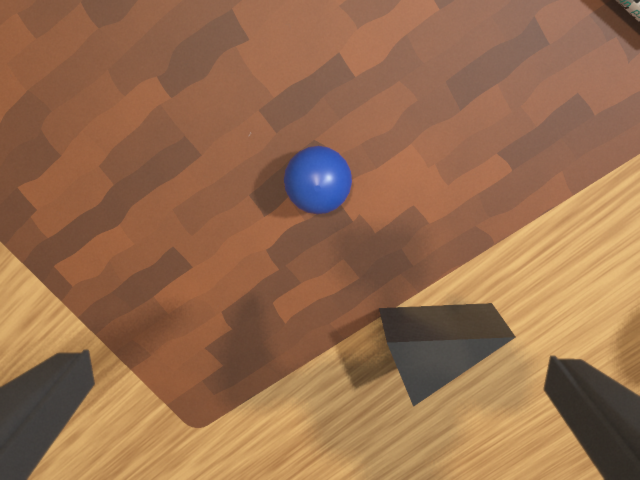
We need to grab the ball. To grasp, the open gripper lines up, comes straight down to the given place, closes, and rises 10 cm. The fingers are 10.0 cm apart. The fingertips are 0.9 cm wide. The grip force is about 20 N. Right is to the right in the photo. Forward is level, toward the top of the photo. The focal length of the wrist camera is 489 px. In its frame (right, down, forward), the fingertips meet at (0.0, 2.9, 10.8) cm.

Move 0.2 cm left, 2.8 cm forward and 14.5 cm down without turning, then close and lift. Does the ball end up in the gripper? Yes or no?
No
